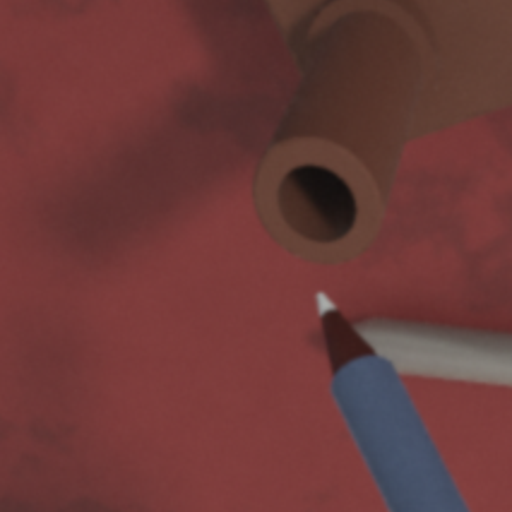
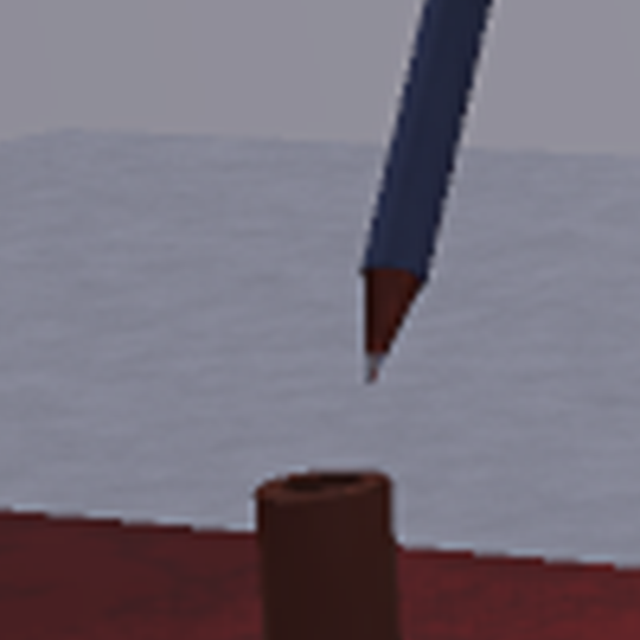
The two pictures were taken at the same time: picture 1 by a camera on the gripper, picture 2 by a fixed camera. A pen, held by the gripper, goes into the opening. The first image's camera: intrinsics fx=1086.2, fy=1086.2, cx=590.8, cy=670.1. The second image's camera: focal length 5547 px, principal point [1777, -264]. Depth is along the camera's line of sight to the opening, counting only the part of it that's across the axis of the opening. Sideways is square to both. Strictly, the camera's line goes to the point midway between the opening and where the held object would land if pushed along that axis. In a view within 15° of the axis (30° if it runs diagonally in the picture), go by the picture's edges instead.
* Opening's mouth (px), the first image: [317, 204]
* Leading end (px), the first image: [319, 295]
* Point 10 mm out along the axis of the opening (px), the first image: [301, 244]
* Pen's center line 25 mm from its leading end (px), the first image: [406, 465]
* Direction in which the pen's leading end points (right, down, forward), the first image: [-0.45, -0.84, 0.31]
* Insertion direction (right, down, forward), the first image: [0.00, -0.73, 0.68]
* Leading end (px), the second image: [368, 384]
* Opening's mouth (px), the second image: [322, 482]
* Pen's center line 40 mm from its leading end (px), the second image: [443, 64]
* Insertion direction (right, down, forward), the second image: [0.04, 1.00, 0.08]
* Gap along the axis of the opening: 10.4 mm
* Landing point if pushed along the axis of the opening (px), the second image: [374, 474]
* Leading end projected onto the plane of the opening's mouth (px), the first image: [334, 253]

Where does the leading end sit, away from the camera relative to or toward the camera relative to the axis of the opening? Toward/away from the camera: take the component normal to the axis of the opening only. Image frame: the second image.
Away

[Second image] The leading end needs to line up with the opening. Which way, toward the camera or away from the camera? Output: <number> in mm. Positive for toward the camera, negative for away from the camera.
+2.0

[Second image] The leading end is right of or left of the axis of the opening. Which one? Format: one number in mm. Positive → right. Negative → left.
+5.6

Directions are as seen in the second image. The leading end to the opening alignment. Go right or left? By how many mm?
Left, 5.6 mm

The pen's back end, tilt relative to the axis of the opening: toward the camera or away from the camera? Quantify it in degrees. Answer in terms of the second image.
Away, 31 degrees

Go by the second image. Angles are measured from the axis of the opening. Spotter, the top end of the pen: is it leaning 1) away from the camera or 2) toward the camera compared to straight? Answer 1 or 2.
1

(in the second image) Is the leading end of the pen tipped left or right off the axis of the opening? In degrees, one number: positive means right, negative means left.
-16

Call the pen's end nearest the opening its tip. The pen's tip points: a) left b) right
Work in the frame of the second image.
a

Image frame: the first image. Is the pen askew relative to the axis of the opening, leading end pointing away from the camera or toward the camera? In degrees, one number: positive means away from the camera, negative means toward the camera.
-6
